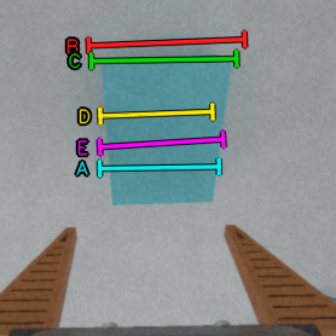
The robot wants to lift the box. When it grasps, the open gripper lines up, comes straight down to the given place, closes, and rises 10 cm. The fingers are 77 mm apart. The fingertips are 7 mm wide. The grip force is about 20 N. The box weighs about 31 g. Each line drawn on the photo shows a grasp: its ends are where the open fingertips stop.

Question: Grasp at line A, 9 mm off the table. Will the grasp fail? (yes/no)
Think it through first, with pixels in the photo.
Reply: Open fingertips: (99, 168) and (218, 166)
Way in: clear.
The fingers overlap it by 14 mm from their tips.
Width at the pads: 62 mm
Once gripped, the pads press on it head-on.
Weight: about 31 g
Center of mass: (161, 134), 26 mm horizontally from the middle of where it's gripped
The pads can hold that.
Answer: no
